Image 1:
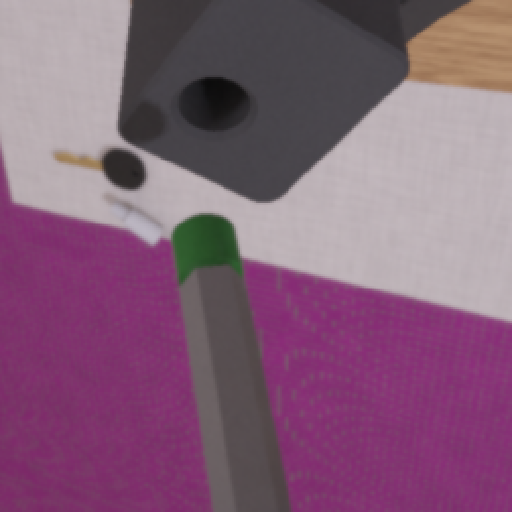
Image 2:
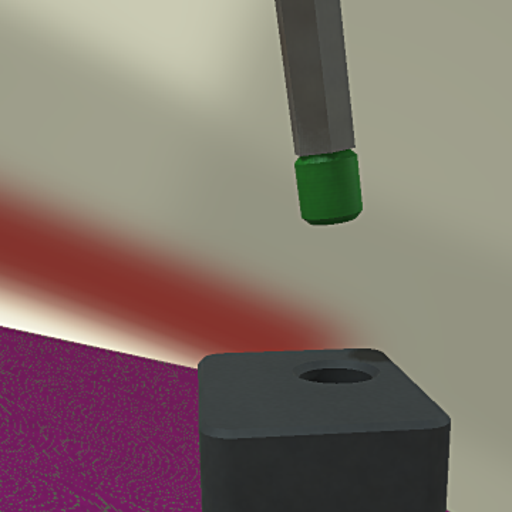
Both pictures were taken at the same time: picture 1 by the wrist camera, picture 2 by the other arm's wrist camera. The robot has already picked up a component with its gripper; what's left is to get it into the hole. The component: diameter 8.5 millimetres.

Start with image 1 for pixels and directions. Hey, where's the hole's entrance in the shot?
(214, 109)
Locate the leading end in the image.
(202, 228)
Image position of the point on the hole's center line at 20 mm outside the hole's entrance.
(211, 214)
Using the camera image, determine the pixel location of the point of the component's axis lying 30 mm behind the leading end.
(238, 429)
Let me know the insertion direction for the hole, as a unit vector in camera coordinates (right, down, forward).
[0.00, -0.78, 0.62]
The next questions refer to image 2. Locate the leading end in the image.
(332, 220)
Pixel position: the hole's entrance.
(335, 371)
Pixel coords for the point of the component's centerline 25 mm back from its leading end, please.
(309, 21)
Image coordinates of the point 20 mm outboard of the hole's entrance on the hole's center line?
(337, 227)
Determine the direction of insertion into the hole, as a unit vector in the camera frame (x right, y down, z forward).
[0.01, 0.97, 0.25]
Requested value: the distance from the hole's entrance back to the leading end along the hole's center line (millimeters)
20.7 mm
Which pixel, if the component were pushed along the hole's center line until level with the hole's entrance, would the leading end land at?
(331, 366)
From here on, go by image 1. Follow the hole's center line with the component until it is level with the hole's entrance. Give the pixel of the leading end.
(206, 120)
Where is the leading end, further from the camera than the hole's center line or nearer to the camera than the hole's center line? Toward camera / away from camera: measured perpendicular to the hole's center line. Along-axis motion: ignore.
further
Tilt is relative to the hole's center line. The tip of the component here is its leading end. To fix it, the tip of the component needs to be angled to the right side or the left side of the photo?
It needs to be angled to the right side.
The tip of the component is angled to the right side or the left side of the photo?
It is angled to the left side.
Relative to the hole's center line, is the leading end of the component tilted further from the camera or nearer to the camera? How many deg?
nearer, 1°
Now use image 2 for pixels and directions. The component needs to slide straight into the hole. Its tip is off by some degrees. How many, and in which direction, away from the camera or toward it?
6 degrees, away from the camera.
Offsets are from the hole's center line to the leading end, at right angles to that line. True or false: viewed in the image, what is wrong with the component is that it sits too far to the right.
False
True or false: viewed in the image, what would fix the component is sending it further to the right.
True
